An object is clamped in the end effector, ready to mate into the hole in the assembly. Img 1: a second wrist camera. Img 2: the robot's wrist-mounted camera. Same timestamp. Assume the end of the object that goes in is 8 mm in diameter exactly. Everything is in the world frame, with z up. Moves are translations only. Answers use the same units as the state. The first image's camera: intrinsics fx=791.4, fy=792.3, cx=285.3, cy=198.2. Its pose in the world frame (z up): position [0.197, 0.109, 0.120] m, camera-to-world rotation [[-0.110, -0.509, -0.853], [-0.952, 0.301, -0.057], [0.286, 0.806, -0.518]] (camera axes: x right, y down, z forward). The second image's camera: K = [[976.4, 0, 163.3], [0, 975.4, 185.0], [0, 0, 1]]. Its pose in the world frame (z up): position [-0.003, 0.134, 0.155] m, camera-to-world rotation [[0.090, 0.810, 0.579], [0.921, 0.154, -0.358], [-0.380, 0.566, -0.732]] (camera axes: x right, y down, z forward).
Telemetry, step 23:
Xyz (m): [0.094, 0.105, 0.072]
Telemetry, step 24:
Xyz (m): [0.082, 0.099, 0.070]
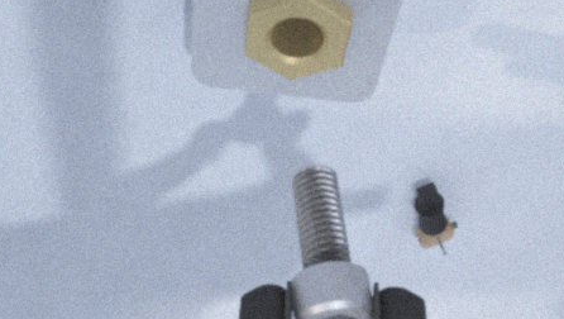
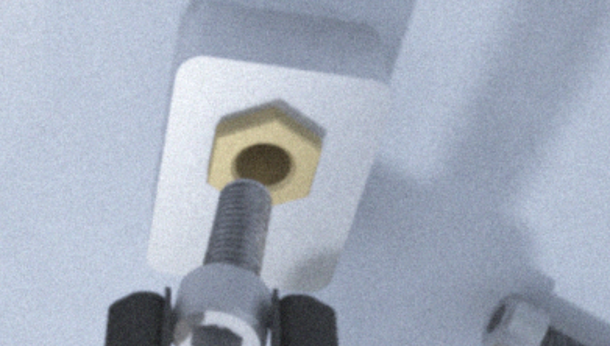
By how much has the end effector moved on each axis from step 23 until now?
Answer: [-0.012, -0.006, -0.002]

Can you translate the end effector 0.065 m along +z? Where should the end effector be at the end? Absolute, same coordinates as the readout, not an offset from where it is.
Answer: [0.082, 0.099, 0.135]

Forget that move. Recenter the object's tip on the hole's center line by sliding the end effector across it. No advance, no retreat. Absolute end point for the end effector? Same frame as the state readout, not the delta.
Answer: [0.094, 0.101, 0.068]
